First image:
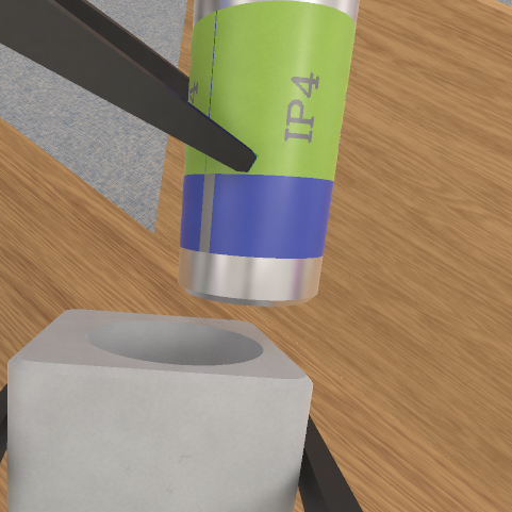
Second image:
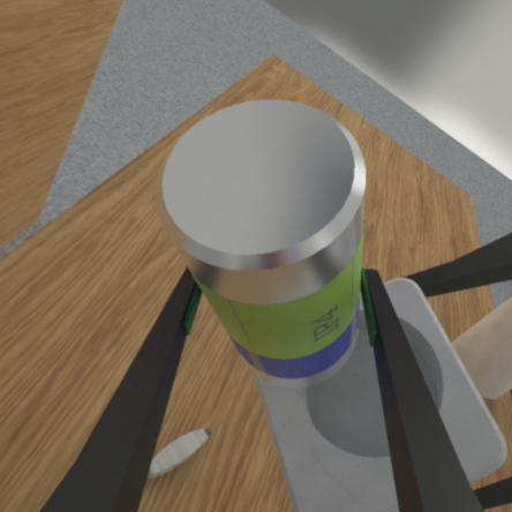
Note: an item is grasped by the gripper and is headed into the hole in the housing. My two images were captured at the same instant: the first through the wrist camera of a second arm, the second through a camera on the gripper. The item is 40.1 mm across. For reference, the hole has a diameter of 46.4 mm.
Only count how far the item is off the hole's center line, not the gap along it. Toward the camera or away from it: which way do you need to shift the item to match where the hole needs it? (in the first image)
Toward
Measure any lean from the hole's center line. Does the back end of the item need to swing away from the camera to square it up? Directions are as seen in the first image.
Yes
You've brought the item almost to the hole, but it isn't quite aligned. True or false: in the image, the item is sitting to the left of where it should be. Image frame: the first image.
False
